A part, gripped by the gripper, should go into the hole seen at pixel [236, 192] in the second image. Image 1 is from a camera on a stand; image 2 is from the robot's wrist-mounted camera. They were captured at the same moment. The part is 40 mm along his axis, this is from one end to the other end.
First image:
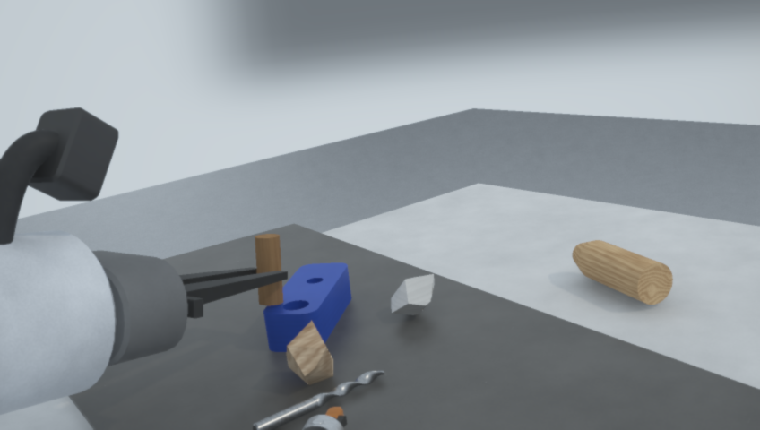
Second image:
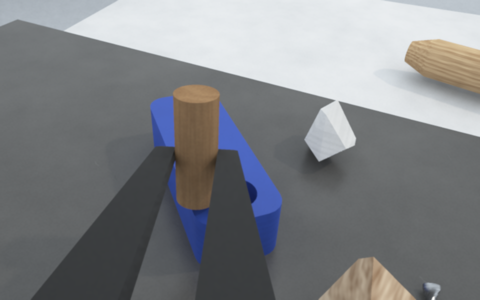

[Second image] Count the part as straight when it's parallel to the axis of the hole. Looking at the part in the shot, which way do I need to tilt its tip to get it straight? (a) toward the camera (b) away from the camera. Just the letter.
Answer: b
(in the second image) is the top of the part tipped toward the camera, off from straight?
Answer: no
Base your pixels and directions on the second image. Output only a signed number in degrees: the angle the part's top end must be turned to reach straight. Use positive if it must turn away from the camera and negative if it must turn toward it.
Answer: -7.2
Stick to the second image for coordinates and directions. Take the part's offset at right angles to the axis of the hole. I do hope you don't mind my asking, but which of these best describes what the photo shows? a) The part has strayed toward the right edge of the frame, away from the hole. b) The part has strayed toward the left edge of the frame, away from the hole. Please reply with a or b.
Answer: b
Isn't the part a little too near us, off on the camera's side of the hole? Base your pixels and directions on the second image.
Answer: Yes
